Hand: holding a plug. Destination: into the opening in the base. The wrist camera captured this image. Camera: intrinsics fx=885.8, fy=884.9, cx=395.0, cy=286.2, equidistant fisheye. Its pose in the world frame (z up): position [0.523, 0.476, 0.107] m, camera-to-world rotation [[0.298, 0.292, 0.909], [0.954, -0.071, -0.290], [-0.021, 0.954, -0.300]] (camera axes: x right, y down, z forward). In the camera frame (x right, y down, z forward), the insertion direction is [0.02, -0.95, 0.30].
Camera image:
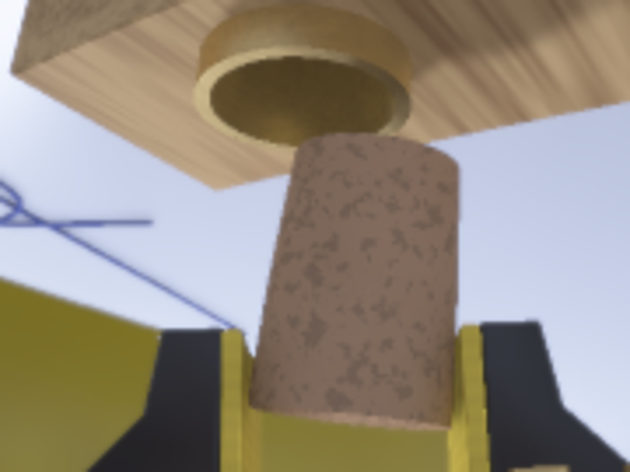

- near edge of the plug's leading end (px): (382, 134)
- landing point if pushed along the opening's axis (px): (378, 119)
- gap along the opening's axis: 7.0 mm
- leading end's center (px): (377, 164)

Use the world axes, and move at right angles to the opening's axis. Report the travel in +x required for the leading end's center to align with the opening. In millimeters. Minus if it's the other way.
-6.6

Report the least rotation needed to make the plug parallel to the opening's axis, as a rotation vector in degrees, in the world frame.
[-6, -4, 0]
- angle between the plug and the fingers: 13°

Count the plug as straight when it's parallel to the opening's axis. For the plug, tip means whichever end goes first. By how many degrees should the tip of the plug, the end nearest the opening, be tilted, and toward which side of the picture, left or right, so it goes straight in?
4° to the left

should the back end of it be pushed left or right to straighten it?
right

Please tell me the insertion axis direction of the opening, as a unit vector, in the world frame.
[0.00, 0.00, -1.00]
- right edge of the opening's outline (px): (395, 110)

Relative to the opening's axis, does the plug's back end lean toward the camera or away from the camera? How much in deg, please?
away, 6°

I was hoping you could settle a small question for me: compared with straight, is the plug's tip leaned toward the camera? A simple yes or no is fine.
Yes

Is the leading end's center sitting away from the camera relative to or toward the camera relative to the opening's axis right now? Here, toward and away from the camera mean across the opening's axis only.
away

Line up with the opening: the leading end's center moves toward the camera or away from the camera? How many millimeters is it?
toward, 2.8 mm
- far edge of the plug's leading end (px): (373, 189)

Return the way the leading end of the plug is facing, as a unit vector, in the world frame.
[-0.07, 0.11, -0.99]
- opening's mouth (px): (302, 106)
